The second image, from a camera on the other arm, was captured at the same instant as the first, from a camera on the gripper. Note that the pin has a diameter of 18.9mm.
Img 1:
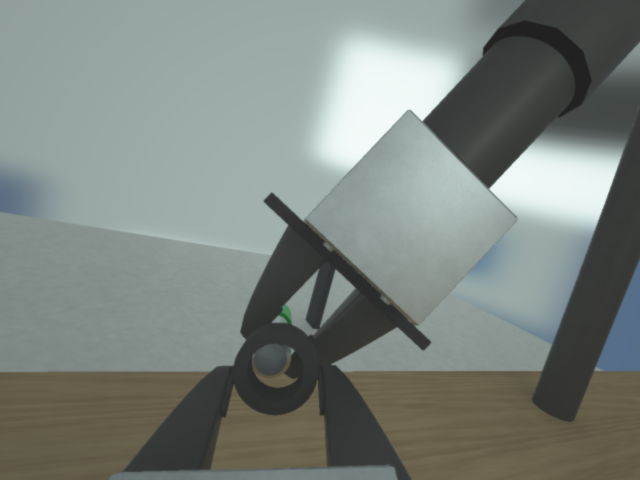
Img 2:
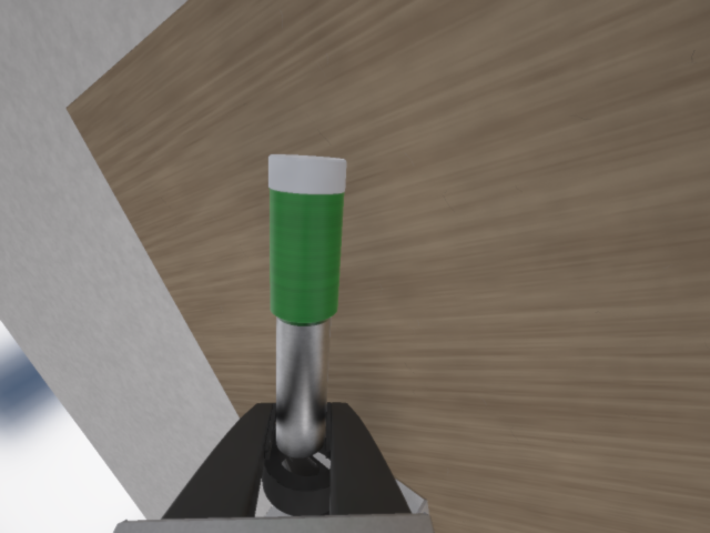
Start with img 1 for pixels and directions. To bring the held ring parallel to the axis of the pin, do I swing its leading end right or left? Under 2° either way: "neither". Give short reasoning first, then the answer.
Leading end at [278, 361]
10 mm back along its center line: [276, 369]
If it were straight, that would be at [277, 368]
The difference has a component of 1.5 px left
At about 2.38 px/mm, that's 1.5 / 2.38 = 0.6 mm
Its rear end leans asin(0.6 / 10) = 3° that way, so its leading end points right
So: Left

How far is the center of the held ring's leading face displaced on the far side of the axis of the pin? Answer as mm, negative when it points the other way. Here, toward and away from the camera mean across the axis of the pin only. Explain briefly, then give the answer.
Img 1: leading end at [278, 361], pin at [270, 358]
Img 2: leading end at [308, 449], pin at [300, 443]
Let g be the gap along the axis, d the offset away from img 1's camera, and s the offset to the right in img 1
s ≈ 3.7 mm
In img 1 it looks 0.6 mm out along the axis: 0.3 g + 0.95 d - 0.04 s = 0.6
In img 2 it looks 2.4 mm out along the axis: 0.73 g - 0.52 d + 0.45 s = 2.4
Solving: g = 1.3 mm, d = 0.4 mm
So: 0.4
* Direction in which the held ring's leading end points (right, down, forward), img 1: [-0.04, 0.01, 1.00]
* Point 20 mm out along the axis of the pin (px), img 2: [300, 482]
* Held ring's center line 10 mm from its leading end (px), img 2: [307, 468]
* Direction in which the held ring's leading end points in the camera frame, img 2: [0.10, -0.93, -0.36]
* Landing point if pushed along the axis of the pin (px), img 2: [308, 446]
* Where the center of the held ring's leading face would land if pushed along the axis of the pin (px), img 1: [278, 360]
